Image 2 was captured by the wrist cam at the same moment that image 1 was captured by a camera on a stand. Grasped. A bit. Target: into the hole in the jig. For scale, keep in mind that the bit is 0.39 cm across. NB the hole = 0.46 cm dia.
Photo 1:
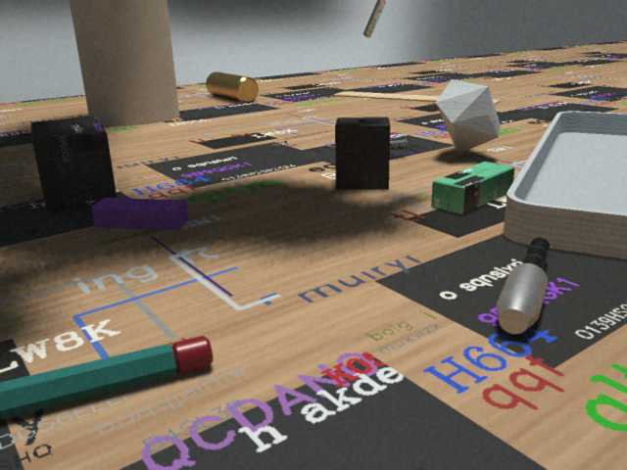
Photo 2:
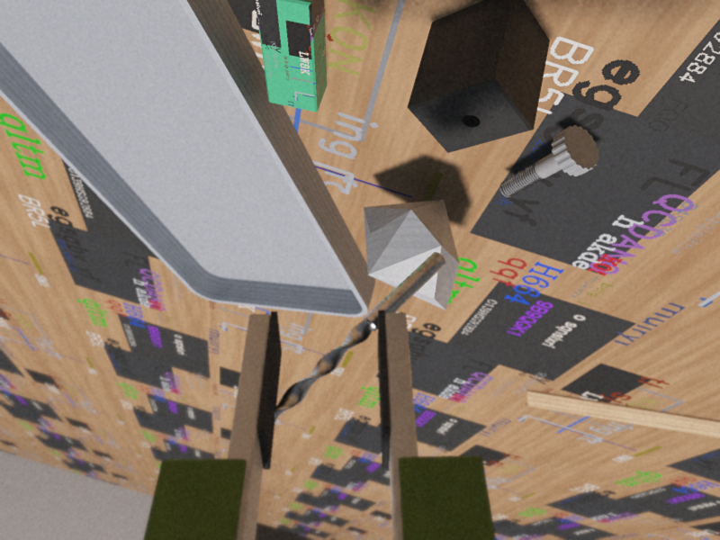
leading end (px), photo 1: [366, 35]
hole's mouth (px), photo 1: [362, 120]
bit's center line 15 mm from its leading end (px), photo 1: [380, 5]
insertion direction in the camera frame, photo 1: [0.02, 0.93, 0.36]
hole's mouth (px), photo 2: [471, 121]
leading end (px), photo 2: [440, 257]
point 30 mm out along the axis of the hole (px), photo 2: [447, 220]
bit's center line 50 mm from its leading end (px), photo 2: [281, 407]
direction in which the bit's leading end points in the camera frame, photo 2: [0.70, -0.63, 0.34]
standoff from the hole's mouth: 38.2 mm
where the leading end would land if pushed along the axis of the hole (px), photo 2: [470, 130]
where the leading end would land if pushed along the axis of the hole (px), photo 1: [366, 119]

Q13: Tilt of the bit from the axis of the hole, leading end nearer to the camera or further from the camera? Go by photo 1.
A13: further

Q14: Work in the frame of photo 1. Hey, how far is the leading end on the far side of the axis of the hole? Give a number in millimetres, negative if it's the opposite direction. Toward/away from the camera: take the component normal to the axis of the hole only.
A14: 2.8

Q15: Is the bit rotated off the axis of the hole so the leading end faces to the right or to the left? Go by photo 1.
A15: left

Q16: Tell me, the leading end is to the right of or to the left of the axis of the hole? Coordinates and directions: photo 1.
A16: right
